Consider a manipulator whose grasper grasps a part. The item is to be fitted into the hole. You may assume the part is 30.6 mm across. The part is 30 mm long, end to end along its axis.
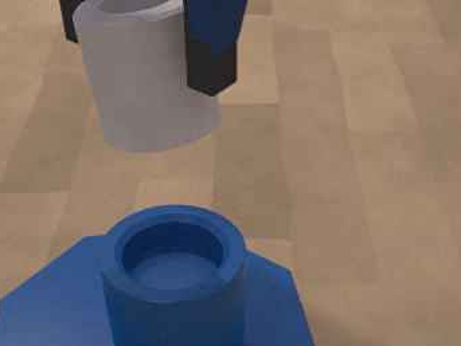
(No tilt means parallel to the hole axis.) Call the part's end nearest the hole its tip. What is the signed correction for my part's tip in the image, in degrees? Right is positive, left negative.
-6.6°

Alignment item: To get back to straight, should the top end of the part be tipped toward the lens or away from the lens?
The top end should be tipped 6.9° toward the lens.

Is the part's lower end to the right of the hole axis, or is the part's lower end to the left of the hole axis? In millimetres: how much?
0.0 mm
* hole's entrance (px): (172, 249)
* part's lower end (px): (162, 124)
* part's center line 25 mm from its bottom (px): (141, 23)
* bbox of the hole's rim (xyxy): [120, 217, 222, 284]
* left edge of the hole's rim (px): (120, 253)
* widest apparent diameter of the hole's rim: 102 px
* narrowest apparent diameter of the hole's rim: 67 px
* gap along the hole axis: 42.5 mm
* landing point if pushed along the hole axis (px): (172, 249)
